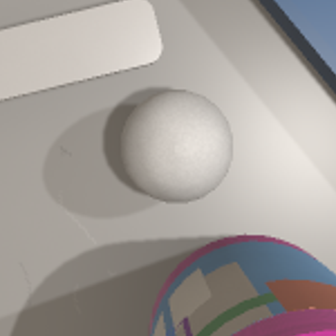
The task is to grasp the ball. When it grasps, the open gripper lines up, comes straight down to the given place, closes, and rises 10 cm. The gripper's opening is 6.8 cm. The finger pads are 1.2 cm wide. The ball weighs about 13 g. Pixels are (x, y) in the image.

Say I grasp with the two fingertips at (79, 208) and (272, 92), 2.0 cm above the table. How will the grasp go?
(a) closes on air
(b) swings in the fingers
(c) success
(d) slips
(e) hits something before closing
c
